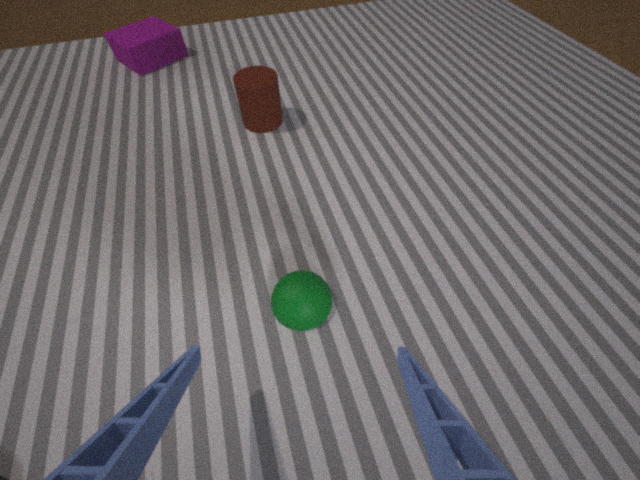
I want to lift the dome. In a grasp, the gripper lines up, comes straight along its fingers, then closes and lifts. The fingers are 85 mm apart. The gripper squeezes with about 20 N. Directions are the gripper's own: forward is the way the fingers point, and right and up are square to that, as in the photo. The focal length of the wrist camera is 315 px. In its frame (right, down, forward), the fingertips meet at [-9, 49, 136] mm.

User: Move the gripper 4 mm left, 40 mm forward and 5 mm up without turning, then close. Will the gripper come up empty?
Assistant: Yes

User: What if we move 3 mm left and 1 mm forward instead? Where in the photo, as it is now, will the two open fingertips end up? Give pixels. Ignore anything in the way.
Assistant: [194, 351] and [390, 352]

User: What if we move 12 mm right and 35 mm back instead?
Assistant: [197, 419] and [460, 421]

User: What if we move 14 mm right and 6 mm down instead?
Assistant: [233, 366] and [427, 367]

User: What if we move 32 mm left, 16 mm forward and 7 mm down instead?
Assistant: [149, 345] and [323, 346]
